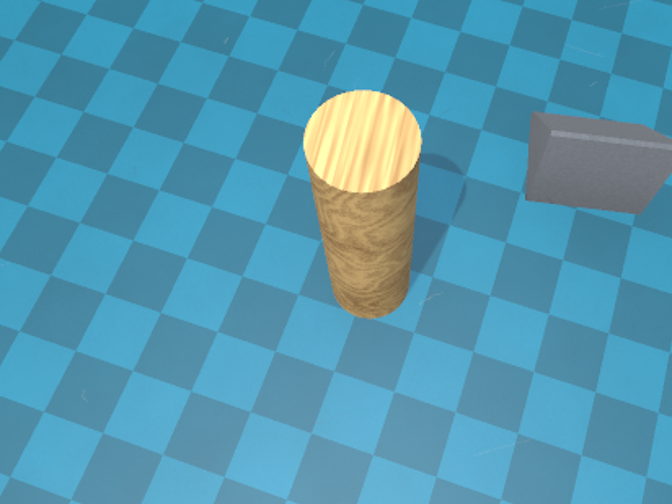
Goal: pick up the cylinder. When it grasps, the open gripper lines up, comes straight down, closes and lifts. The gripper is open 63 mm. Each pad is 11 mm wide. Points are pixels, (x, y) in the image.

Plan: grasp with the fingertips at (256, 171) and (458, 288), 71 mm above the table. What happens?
It's held firmly, and lifts cleanly.
